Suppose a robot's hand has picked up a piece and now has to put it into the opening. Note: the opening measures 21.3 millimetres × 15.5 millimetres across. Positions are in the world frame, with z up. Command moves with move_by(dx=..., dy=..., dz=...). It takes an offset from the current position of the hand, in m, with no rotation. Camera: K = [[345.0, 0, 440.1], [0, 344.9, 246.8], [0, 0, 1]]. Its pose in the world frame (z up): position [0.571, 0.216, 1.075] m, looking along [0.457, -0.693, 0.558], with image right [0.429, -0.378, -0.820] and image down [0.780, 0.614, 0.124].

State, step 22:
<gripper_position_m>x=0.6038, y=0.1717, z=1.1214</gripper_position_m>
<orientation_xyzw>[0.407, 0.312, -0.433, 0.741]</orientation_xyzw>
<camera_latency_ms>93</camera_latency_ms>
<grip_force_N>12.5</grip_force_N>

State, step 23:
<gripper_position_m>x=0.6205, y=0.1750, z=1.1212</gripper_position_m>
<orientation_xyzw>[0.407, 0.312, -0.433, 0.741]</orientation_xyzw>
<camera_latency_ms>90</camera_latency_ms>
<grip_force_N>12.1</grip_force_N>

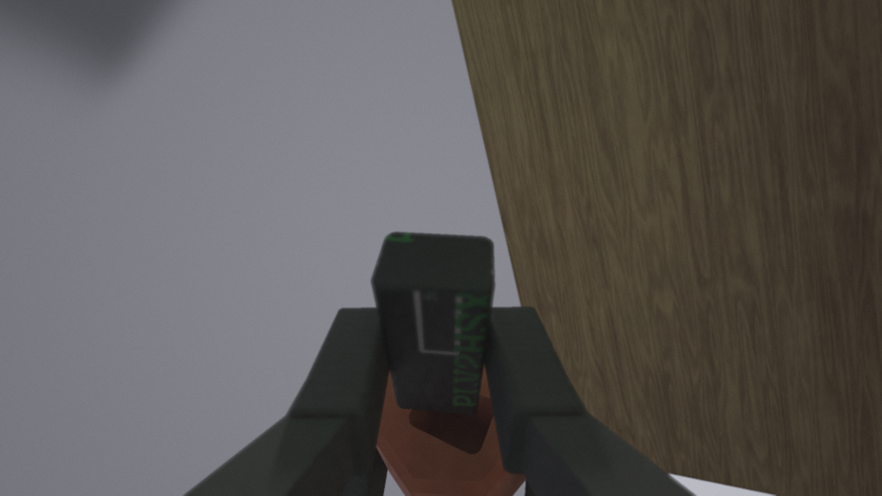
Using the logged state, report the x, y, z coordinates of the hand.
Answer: x=0.6205, y=0.1750, z=1.1212

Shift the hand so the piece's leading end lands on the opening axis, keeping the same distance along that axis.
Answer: move_by(dx=0.0010, dy=0.0001, dz=-0.0025)

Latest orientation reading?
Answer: [0.407, 0.312, -0.433, 0.741]
